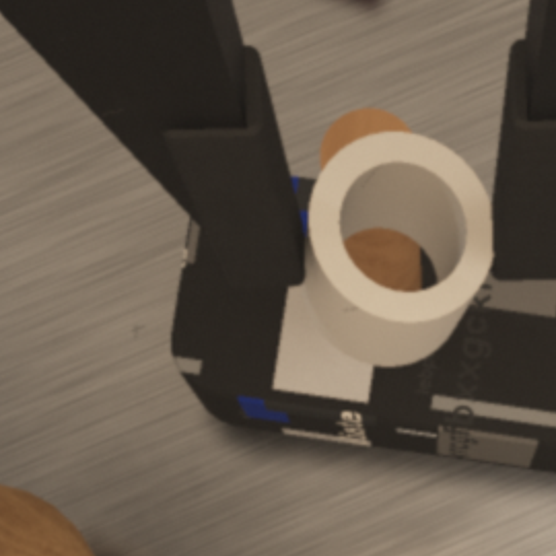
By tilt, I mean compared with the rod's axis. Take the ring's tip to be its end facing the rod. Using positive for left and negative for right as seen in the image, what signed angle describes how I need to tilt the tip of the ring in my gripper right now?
-10°
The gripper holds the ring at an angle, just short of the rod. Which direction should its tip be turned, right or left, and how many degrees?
Right, 10 degrees
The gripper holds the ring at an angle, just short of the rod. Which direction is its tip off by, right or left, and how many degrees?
Left, 10 degrees
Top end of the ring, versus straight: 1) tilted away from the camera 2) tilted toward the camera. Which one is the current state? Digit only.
2
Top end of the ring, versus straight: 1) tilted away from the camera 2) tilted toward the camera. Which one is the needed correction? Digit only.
1
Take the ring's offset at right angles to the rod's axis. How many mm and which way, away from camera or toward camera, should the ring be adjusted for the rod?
24.0 mm away from the camera.
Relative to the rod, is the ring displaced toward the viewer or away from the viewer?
Toward the viewer
